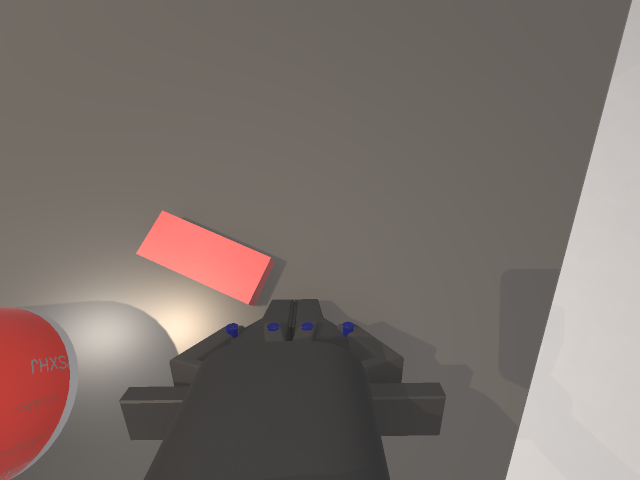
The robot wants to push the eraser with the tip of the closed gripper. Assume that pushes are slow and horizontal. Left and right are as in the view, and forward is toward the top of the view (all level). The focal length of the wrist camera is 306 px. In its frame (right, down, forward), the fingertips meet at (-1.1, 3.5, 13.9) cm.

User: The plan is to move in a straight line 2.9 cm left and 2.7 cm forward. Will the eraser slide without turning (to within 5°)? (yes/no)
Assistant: no

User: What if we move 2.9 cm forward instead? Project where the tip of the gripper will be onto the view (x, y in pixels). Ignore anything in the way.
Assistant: (296, 255)
